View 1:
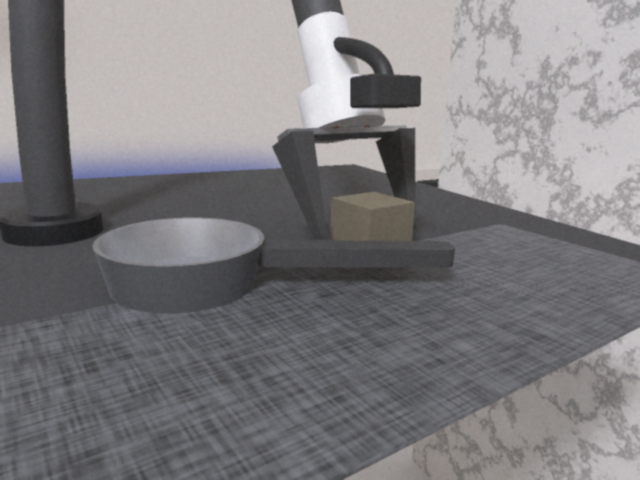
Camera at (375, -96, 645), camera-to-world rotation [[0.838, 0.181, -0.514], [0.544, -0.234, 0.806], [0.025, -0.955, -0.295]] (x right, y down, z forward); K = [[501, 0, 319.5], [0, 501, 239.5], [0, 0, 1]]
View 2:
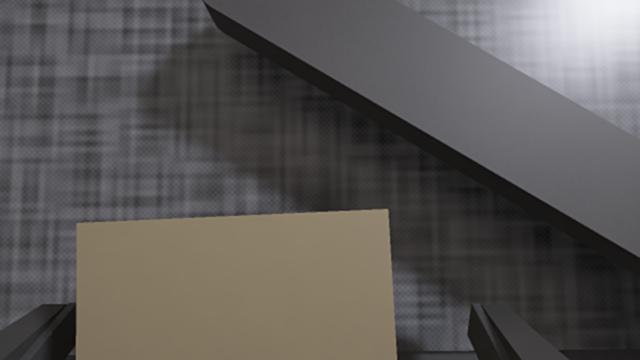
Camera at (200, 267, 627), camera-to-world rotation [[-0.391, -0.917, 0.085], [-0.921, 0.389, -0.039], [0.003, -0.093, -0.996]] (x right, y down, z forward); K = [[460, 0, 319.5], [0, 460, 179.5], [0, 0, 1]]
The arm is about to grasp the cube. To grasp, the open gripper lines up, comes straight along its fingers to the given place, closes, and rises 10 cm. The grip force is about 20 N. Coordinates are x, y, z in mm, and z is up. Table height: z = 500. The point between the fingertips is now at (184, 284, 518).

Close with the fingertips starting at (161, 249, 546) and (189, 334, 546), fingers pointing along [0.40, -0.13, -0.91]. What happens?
It's held firmly, and lifts cleanly.
